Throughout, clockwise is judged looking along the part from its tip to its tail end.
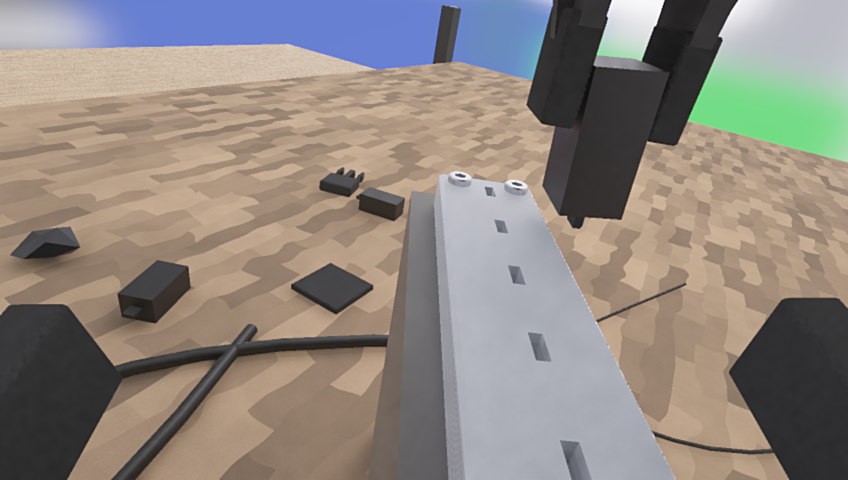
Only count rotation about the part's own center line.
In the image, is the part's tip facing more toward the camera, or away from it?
away
